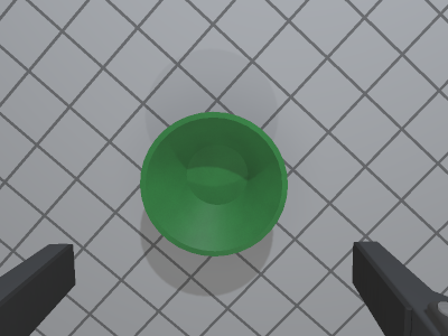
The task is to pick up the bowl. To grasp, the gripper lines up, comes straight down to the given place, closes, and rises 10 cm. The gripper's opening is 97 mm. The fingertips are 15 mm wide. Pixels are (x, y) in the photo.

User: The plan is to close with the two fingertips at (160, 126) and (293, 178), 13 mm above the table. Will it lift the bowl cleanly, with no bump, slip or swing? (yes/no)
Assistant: yes
